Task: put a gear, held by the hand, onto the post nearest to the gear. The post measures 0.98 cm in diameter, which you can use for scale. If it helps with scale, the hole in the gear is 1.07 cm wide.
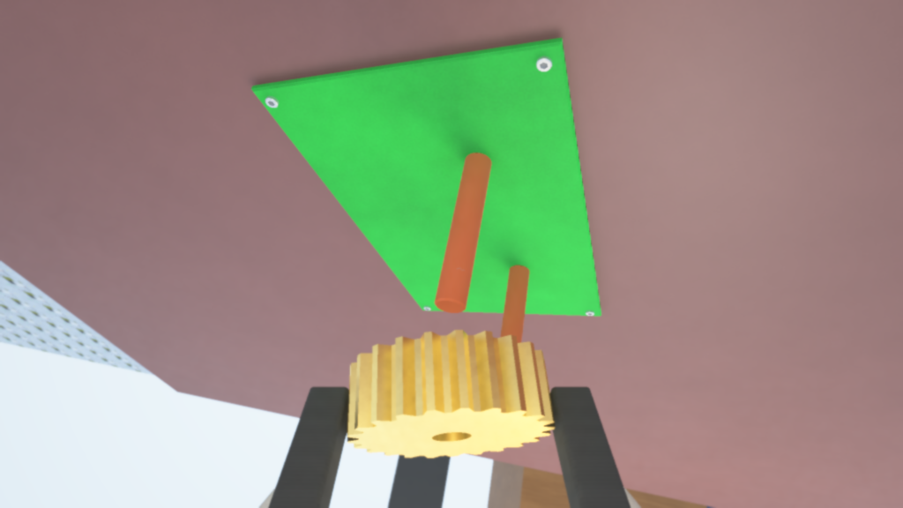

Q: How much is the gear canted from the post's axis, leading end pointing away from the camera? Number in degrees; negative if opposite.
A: 3
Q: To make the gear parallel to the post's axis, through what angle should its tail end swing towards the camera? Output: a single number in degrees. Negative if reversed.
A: -3
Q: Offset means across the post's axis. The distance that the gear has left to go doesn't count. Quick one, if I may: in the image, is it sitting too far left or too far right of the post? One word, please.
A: right
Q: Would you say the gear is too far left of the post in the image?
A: No
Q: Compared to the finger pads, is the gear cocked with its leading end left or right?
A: Left
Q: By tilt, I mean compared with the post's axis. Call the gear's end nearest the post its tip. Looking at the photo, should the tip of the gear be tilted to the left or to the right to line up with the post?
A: To the right.
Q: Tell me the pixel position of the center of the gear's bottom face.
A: (447, 369)
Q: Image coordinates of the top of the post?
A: (449, 307)
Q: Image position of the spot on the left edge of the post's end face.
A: (436, 304)
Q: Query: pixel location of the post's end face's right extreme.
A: (463, 309)
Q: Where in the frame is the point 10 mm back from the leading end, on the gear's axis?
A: (449, 404)
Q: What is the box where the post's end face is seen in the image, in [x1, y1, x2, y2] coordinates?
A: [436, 300, 463, 313]
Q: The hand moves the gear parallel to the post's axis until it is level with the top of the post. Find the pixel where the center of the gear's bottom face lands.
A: (458, 309)
